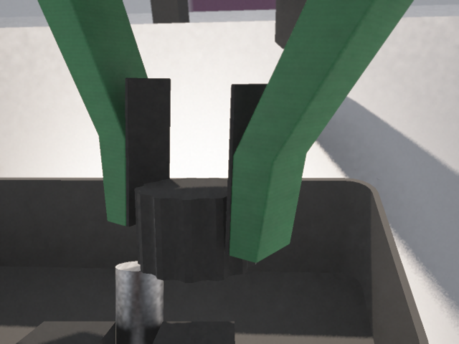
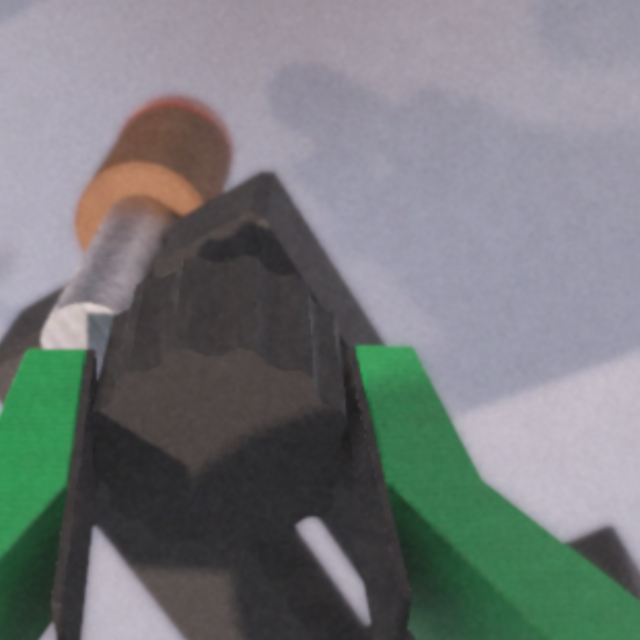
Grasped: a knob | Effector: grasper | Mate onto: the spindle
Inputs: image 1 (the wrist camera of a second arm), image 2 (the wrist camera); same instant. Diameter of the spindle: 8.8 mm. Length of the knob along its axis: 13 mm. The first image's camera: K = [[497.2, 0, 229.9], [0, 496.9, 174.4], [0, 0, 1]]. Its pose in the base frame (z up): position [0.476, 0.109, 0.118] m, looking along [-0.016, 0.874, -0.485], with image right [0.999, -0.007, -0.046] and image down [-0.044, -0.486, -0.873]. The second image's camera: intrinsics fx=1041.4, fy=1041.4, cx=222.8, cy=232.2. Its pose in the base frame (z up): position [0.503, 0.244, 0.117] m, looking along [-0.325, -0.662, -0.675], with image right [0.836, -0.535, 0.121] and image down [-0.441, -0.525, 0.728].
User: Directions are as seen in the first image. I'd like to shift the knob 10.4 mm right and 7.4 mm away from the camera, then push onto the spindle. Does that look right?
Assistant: No. That move goes the wrong way. Swing the knob's tail end 7° away from the camera, pivoting on its leading end. Move the knob 10.4 mm left and 7.4 mm away from the camera. Then slide it straight on.
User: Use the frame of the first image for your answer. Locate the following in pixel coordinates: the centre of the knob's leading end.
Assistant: (197, 260)
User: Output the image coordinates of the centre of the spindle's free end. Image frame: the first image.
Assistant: (139, 265)
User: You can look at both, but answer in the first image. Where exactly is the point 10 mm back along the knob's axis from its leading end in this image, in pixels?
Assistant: (196, 204)
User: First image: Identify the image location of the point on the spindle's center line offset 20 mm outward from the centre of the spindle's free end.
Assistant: (138, 158)
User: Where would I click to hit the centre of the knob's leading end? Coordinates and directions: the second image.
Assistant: (224, 354)
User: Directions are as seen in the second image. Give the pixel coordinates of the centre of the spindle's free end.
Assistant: (88, 346)
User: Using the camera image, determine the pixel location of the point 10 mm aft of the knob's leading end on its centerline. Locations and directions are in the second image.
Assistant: (220, 429)
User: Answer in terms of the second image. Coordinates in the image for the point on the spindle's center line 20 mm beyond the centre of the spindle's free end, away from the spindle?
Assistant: (29, 478)
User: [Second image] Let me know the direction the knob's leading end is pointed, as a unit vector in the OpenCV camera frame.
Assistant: [0.04, -0.49, 0.87]
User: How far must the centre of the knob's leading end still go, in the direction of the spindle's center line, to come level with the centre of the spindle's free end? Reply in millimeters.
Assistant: 2.2 mm
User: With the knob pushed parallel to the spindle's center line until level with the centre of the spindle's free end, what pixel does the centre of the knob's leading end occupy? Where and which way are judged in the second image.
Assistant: (227, 342)
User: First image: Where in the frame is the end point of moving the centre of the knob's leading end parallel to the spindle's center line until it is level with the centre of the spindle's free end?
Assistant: (197, 273)
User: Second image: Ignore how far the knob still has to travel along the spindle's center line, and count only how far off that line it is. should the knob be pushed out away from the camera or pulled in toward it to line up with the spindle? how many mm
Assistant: pushed out away from the camera, 4.8 mm
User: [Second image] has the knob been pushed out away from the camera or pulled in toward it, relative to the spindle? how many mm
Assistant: pulled in toward the camera, 4.8 mm
